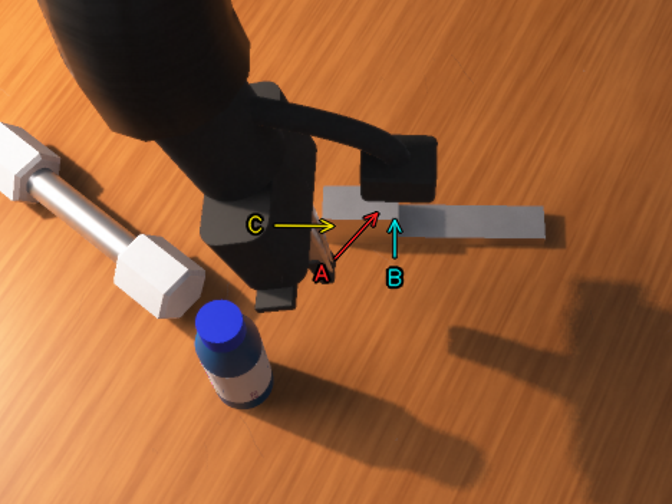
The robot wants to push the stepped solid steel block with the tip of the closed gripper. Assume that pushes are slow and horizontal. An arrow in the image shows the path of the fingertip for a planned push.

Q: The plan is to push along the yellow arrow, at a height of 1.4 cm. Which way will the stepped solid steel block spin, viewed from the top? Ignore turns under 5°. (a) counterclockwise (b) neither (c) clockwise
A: b
